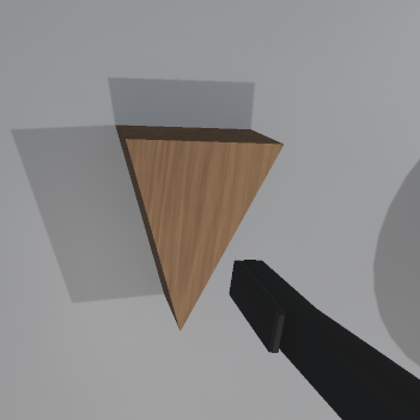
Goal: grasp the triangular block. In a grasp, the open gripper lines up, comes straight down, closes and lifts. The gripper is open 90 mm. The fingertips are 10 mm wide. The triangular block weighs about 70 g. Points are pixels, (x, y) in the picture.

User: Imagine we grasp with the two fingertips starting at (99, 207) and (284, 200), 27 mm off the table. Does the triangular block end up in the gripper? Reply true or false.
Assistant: true
